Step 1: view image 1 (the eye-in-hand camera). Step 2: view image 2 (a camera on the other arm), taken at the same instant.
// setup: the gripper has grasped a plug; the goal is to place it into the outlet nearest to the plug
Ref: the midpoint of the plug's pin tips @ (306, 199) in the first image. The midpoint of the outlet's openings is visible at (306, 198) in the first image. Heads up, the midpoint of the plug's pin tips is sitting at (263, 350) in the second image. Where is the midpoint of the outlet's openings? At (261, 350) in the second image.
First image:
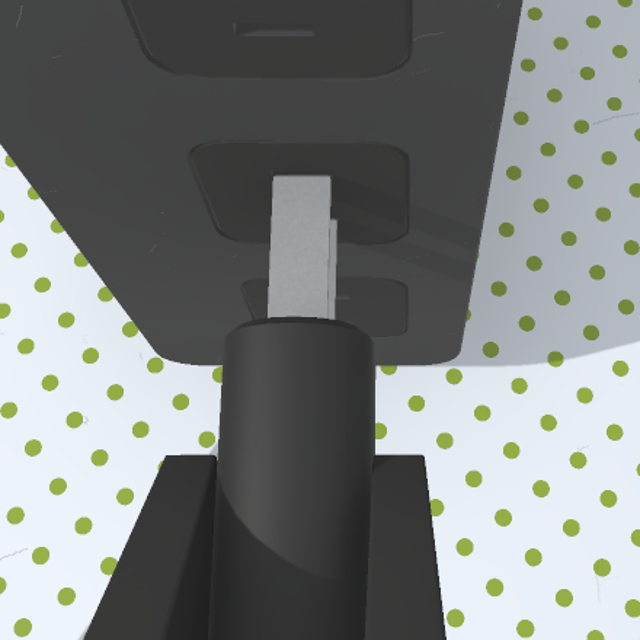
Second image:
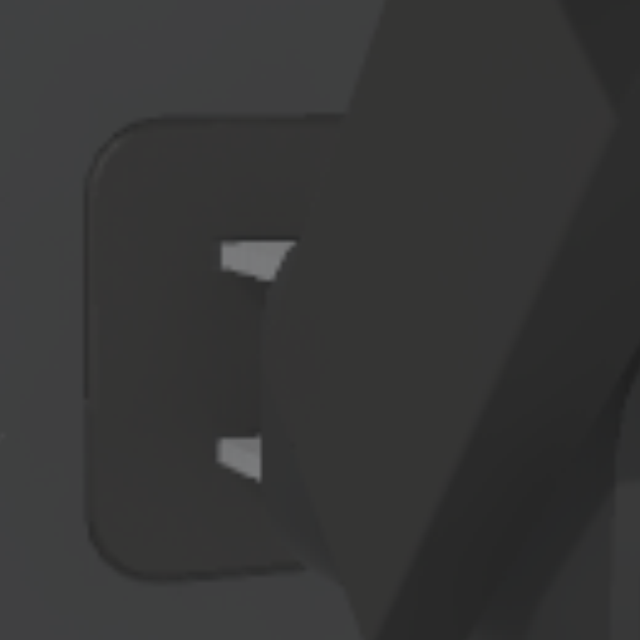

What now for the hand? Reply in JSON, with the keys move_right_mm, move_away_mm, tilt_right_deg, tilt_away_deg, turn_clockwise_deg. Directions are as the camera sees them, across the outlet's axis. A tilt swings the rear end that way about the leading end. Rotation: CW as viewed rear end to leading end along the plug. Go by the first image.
{"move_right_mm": -0.1, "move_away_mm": 0.0, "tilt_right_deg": 0, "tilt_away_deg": 0, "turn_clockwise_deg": 0}

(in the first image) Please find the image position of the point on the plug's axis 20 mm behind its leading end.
(301, 365)

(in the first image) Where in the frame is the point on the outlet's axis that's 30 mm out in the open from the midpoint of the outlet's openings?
(298, 453)

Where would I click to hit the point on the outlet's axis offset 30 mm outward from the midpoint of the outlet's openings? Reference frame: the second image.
(475, 425)

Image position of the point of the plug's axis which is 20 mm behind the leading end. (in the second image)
(398, 398)

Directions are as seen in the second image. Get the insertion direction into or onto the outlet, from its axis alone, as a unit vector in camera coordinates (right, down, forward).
[-0.40, -0.20, 0.89]

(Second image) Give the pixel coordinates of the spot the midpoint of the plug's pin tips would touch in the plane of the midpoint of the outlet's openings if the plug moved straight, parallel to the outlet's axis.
(262, 350)

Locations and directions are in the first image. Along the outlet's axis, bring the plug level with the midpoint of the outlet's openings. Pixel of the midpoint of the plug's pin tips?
(306, 198)

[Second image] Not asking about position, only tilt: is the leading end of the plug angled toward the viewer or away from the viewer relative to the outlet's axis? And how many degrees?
0°

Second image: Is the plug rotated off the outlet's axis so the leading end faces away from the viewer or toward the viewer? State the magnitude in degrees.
0°
